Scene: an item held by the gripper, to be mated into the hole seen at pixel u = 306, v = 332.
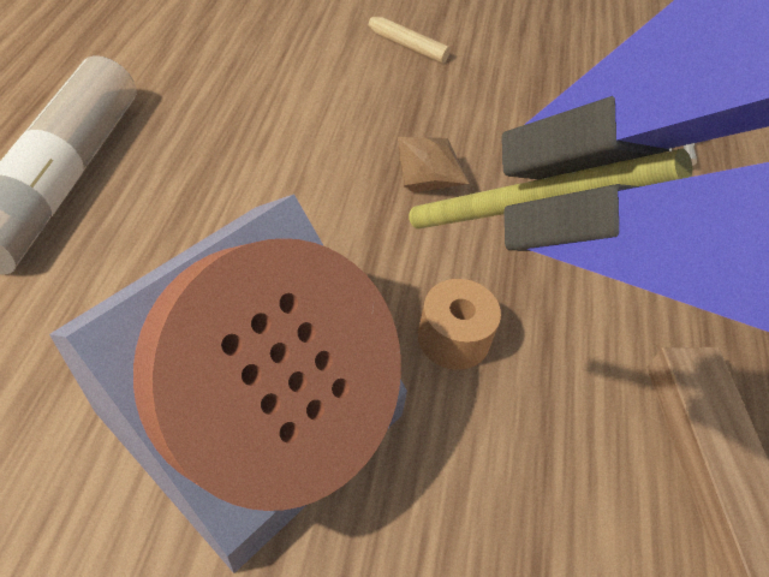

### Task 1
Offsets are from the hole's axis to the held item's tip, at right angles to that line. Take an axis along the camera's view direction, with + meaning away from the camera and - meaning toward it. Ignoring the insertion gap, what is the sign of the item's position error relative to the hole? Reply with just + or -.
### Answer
+
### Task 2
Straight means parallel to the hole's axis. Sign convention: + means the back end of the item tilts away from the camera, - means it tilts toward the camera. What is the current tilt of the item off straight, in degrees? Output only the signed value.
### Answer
+4
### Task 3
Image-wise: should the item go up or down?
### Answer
Down
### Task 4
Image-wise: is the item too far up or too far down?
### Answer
Too far up
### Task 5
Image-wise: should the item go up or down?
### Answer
Down
